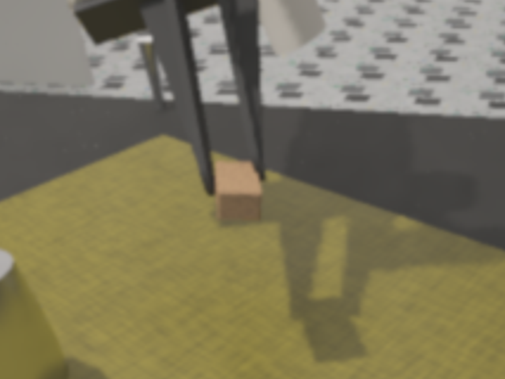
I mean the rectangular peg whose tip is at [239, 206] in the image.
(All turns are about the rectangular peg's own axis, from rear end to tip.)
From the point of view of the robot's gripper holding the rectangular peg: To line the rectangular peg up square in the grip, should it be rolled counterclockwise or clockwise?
clockwise
